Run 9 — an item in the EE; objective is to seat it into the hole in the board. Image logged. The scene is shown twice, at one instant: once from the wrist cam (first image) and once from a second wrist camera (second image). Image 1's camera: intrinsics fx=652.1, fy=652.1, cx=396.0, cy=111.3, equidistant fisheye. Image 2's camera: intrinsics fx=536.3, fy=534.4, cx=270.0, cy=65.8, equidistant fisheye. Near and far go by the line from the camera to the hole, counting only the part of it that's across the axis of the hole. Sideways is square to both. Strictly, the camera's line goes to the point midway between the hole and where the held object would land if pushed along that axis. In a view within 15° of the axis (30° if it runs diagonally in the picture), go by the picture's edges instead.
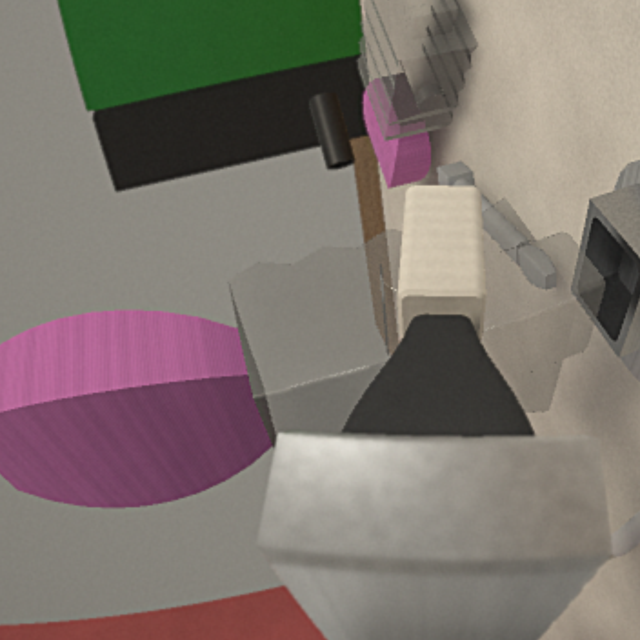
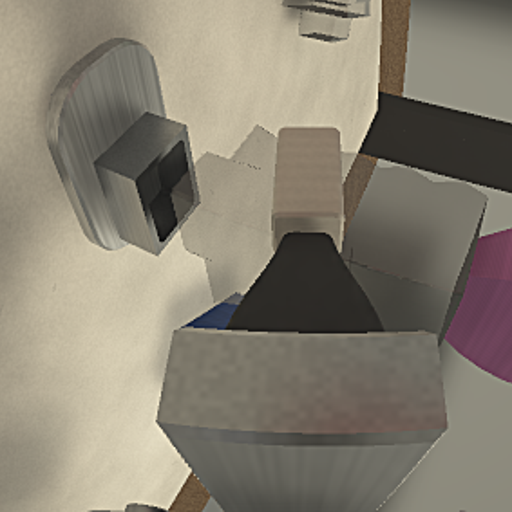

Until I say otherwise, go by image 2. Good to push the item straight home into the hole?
Yes. It's lined up and straight, so push it straight in.
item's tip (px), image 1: (577, 291)
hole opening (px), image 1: (605, 281)
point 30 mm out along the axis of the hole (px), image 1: (440, 338)
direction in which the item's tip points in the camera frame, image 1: [0.94, -0.21, 0.25]
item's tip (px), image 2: (194, 202)
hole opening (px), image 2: (171, 192)
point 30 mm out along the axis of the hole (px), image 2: (307, 243)
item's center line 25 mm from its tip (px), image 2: (310, 244)
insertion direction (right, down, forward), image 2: [-0.90, -0.22, 0.39]
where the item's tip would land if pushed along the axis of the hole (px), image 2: (171, 192)
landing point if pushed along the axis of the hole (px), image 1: (605, 281)
